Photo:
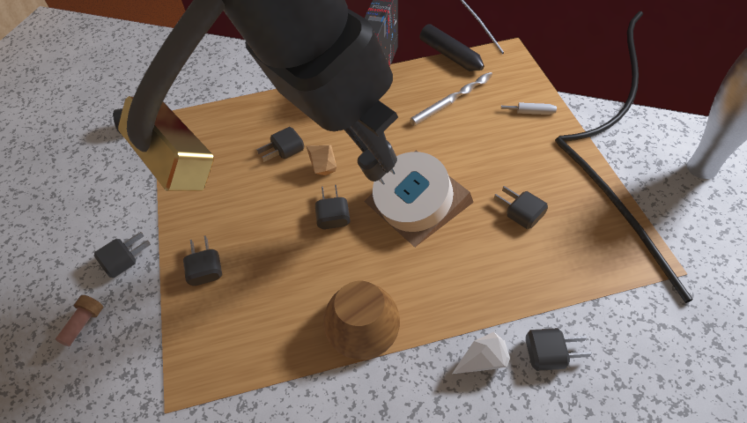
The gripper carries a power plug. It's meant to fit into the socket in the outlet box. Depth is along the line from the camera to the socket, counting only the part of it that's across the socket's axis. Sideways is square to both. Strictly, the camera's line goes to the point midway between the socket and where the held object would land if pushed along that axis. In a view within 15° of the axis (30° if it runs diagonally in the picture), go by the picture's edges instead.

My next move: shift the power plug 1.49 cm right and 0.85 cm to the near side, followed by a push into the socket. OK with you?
Yes. It's already straight, so go ahead.
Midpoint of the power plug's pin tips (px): [387, 177]
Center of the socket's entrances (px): [411, 187]
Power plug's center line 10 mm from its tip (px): [384, 172]
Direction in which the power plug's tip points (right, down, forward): [0.29, 0.39, 0.87]
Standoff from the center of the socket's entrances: 2.00 cm
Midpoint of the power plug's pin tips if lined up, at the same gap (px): [406, 176]
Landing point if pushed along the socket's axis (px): [392, 187]
